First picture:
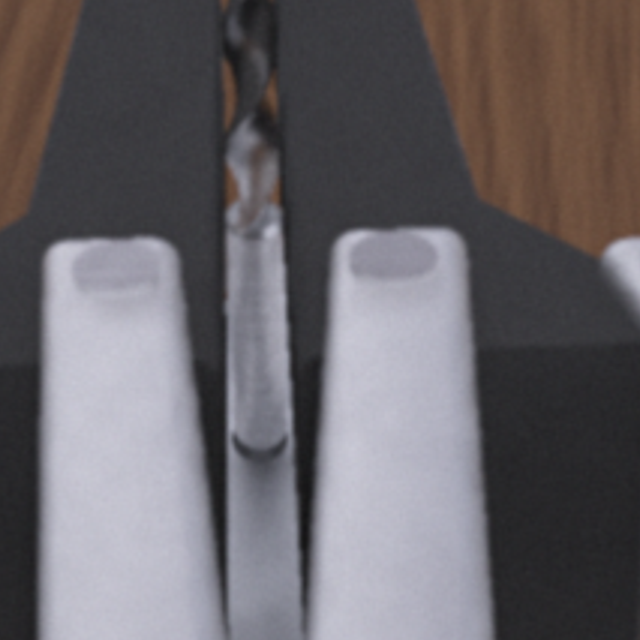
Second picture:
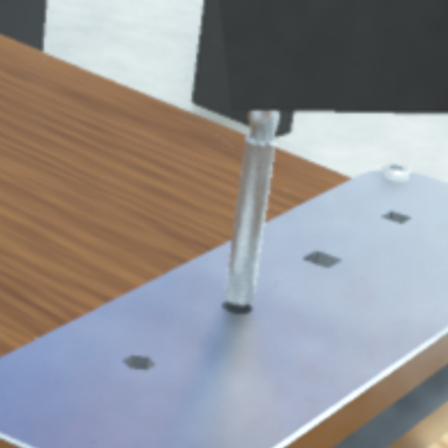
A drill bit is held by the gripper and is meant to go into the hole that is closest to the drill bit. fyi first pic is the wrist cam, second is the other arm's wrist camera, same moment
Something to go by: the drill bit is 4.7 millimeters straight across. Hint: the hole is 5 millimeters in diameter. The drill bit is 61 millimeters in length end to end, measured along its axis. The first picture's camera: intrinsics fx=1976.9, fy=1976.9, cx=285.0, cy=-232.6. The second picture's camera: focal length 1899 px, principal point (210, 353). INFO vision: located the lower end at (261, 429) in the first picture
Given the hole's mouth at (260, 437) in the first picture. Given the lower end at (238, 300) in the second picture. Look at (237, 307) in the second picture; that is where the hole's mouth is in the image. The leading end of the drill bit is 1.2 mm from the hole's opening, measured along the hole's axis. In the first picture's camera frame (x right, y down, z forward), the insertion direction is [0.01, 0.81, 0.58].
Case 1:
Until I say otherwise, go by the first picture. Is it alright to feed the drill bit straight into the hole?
Yes. It's lined up and straight, so push it straight in.
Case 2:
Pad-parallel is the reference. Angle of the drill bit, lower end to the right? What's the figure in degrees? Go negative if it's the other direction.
0
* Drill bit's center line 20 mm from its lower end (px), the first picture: (255, 278)
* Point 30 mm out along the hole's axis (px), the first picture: (253, 204)
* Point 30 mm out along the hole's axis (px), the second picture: (262, 130)
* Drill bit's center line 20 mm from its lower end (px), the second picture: (254, 184)
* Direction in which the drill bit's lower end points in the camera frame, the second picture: [-0.12, 0.89, 0.44]
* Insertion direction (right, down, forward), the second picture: [-0.12, 0.89, 0.44]
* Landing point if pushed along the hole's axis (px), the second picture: (237, 307)
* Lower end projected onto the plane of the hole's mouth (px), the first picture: (261, 437)
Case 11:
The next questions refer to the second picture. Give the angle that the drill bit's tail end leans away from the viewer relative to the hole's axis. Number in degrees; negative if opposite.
0
